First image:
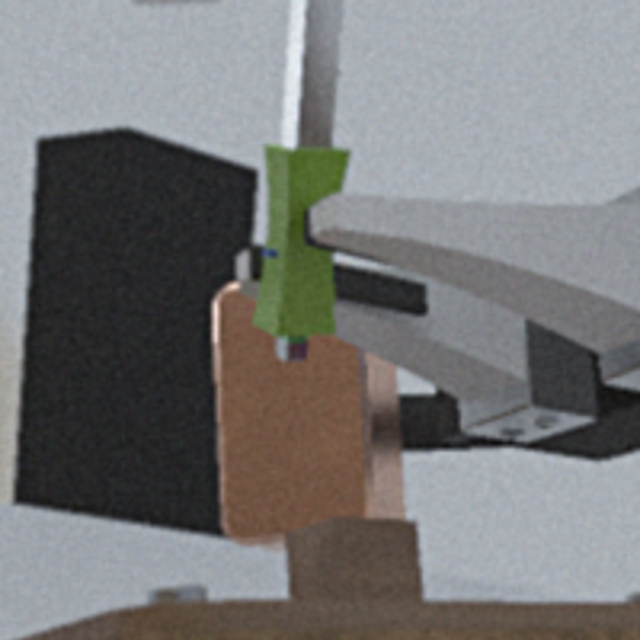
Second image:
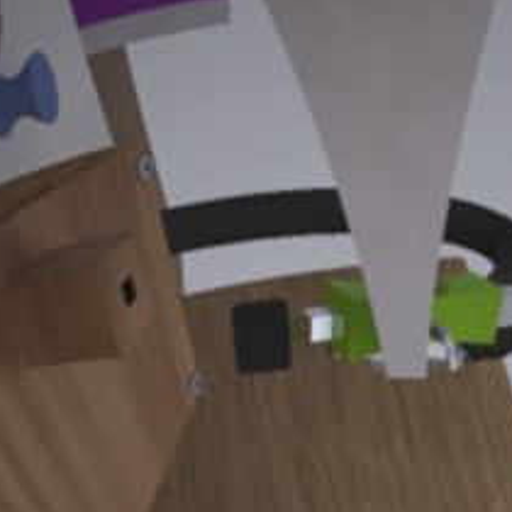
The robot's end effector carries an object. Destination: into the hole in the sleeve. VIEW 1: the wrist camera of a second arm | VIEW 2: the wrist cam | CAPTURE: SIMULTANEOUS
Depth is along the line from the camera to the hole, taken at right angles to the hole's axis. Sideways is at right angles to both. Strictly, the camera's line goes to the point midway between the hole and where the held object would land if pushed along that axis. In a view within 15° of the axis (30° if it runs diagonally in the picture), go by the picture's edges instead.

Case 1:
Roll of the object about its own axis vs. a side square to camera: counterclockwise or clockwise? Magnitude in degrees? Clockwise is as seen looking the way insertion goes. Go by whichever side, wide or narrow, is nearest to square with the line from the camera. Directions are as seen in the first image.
Can't tell exactly from this view: somewhere between 17.0 deg clockwise and 46.0 deg counterclockwise. I'd look again from closer, or from another side.
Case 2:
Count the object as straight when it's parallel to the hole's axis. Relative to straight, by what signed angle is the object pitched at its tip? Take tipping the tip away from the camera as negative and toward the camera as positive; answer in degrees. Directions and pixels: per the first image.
-32.1°
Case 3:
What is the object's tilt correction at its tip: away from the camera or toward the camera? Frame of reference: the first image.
The tip needs 32.1° toward the camera.
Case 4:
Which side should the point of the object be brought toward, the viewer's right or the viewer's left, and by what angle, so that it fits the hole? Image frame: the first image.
The viewer's right, 8.4°
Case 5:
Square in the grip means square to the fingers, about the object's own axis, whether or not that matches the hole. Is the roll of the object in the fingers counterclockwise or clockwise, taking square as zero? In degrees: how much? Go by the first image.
Can't tell exactly from this view: somewhere between 31.0 deg clockwise and 18.0 deg counterclockwise. I'd look again from closer, or from another side.
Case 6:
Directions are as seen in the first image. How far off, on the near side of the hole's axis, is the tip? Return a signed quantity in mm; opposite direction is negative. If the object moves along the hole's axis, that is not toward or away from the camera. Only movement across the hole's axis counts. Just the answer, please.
2.8
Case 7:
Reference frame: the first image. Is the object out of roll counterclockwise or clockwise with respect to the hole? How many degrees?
Unclear from this view: somewhere between 40.0 deg clockwise and 10.0 deg counterclockwise. A closer look or another angle would help.
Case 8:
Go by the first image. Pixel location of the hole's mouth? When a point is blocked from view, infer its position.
(349, 526)
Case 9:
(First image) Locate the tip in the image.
(291, 358)
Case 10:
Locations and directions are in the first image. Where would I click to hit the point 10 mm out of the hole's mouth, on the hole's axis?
(344, 461)
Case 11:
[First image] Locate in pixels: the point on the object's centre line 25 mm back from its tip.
(303, 192)
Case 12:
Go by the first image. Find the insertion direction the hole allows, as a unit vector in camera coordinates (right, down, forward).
[0.04, 0.98, -0.21]
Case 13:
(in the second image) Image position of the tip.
(307, 325)
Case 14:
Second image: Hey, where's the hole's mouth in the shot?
(129, 291)
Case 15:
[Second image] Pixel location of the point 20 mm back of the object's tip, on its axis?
(426, 311)
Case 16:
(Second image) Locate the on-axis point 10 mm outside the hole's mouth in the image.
(191, 283)
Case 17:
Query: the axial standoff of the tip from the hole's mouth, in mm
26.2
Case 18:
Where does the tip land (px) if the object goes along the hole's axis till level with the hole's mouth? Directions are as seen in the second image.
(138, 336)
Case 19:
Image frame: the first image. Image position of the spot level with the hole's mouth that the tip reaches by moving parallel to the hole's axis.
(303, 526)
